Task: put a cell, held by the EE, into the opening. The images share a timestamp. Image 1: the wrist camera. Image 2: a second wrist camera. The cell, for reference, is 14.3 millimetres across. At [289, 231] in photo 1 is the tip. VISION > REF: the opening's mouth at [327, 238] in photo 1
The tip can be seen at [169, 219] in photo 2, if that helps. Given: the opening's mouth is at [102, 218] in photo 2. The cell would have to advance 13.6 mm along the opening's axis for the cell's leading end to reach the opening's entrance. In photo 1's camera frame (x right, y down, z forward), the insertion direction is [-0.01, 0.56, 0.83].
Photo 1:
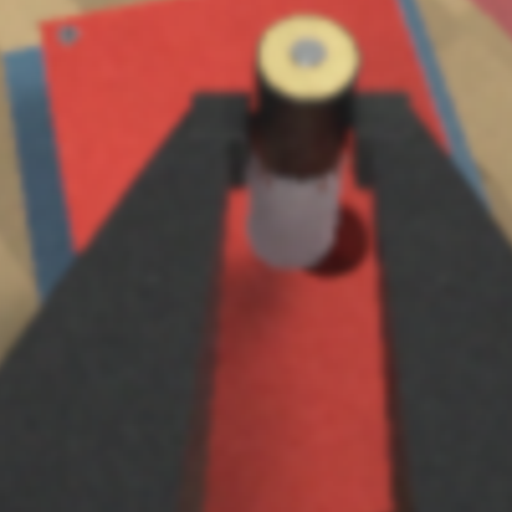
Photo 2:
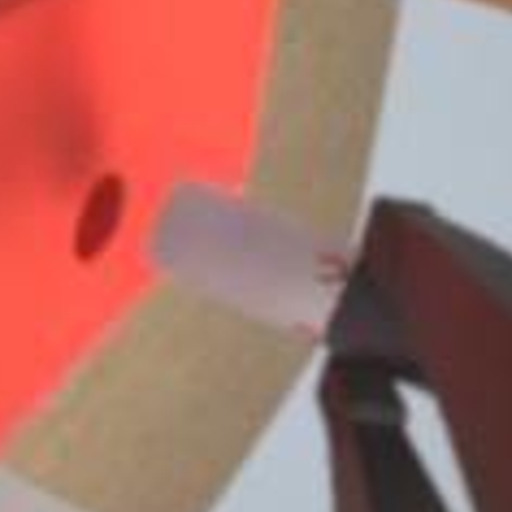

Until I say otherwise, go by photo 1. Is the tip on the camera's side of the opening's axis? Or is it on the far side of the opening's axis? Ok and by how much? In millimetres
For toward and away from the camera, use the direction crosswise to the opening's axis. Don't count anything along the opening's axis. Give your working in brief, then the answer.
Photo 1: tip at [289, 231], opening at [327, 238]
Photo 2: tip at [169, 219], opening at [102, 218]
Let g be the gap along the axis, d the offset away from photo 1's camera, and s the offset to the right in photo 1
s ≈ -6.5 mm
In photo 1 it looks 0.9 mm out along the axis: 0.47 g + 0.88 d + 0.03 s = 0.9
In photo 2 it looks 9.1 mm out along the axis: 0.91 g + 0.37 d + 0.17 s = 9.1
Solving: g = 13.7 mm, d = -6.1 mm
Final answer: Camera's side, 6.1 mm

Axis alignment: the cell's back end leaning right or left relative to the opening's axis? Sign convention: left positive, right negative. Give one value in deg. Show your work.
Tip at [289, 231]
50 mm back along its center line: [308, 55]
If it were straight, that would be at [290, 54]
The difference has a component of 17.3 px right
At about 7.43 px/mm, that's 17.3 / 7.43 = 2.3 mm
Its back end leans asin(2.3 / 50) = 3° that way, so its tip points left
Final answer: -3

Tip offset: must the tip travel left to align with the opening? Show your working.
Tip at [289, 231], opening at [327, 238]
Gap along the axis ≈ 13.6 mm
Pushed straight in, it lands at [289, 268]
Its miss has a component of 37.1 px left
Scale that way ≈ 5.69 px/mm
Offset = 37.1 / 5.69 = 6.5 mm
Final answer: No
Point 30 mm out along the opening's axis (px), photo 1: [332, 149]
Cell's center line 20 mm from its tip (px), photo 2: [292, 275]
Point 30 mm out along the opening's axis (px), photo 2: [274, 289]
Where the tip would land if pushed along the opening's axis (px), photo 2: [90, 188]
